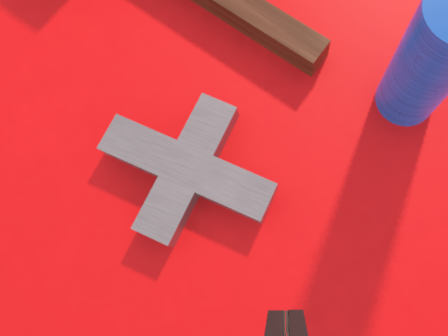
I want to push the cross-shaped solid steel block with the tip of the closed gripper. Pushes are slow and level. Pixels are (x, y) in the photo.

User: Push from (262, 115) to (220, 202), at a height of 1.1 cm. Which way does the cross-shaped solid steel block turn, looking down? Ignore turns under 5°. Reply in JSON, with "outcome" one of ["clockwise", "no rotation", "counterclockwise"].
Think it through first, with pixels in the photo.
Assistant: In the photo, it goes mostly down.
The center of mass is at (188, 168).
The push's line passes right of the center of mass.
Pushing down, right of the center of mass, turns it clockwise.
Answer: {"outcome": "clockwise"}
